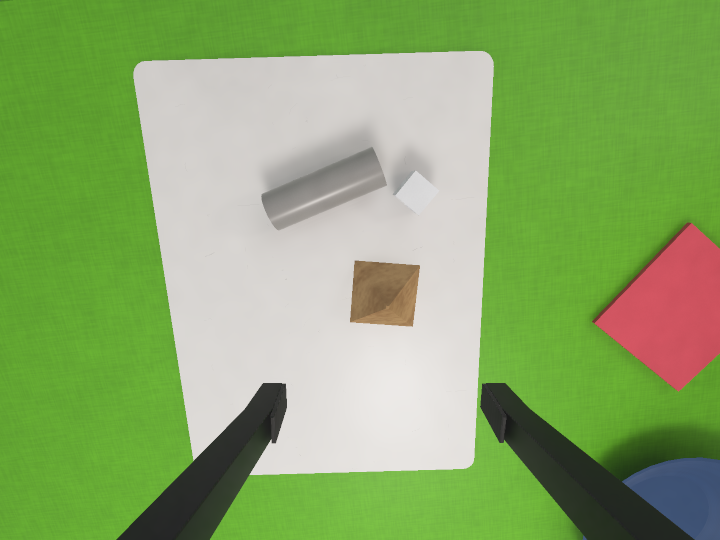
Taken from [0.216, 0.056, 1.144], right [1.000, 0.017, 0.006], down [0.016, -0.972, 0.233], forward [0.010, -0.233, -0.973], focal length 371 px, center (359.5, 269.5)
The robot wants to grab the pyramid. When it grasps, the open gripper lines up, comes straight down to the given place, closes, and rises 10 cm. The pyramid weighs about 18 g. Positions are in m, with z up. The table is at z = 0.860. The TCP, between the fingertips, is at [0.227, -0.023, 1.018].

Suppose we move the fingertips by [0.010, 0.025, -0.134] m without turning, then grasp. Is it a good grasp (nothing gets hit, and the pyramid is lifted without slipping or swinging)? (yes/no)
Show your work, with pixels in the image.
Open fingertips: [334, 259] and [437, 259]
Their height above the table: 0.023 m
Way in: clear.
Between the pads: nothing. They close 0.020 m to the side of it.
Answer: no
